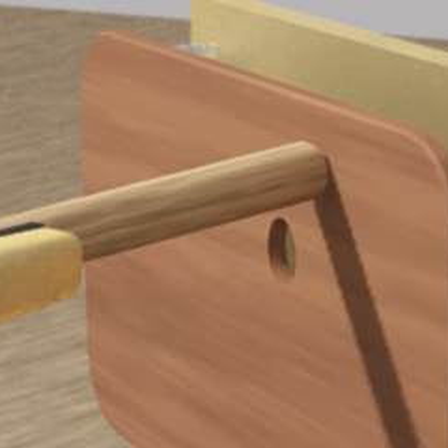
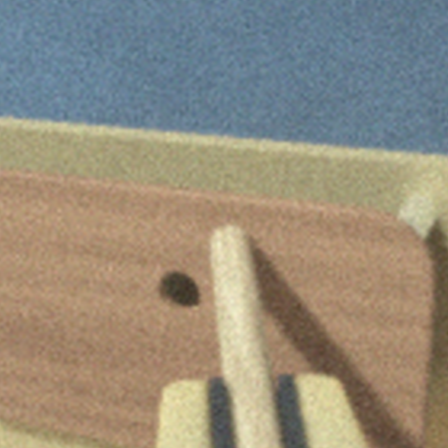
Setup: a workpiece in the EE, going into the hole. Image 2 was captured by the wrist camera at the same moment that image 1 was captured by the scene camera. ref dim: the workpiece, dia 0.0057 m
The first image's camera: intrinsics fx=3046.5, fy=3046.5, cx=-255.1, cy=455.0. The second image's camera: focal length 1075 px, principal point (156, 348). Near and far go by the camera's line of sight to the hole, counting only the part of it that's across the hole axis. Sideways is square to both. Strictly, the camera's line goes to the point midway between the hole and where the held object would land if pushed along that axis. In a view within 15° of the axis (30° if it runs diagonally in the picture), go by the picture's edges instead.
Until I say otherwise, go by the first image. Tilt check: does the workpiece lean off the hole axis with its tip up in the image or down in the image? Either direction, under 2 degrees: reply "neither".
up
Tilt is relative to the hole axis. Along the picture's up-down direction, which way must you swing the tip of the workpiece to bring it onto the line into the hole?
Downward
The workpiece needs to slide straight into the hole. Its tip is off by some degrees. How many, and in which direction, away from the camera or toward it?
24 degrees, away from the camera.
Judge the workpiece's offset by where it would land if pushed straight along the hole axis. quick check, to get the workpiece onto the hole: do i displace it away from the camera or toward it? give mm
away from the camera, 10.9 mm
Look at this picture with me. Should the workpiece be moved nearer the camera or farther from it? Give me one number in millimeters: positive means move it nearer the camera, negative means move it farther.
-10.9 mm
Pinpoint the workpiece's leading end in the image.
(307, 170)
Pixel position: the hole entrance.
(281, 252)
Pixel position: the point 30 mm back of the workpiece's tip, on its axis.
(84, 229)
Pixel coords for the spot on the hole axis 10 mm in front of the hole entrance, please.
(187, 262)
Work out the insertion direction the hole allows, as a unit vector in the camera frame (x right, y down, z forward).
[0.97, -0.11, 0.21]
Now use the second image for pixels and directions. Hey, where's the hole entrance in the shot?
(179, 292)
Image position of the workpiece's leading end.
(229, 243)
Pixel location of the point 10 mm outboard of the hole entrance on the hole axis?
(151, 322)
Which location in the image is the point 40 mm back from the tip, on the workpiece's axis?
(251, 401)
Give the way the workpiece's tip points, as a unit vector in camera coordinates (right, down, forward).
[0.00, -0.52, 0.85]
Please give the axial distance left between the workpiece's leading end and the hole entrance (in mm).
1.2 mm
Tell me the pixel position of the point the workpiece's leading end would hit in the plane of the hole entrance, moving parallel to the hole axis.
(233, 239)
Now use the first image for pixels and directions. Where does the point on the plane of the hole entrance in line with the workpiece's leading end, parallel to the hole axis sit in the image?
(319, 169)
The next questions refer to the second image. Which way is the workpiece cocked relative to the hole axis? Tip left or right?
left
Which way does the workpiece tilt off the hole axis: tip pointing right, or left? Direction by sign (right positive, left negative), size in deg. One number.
-20
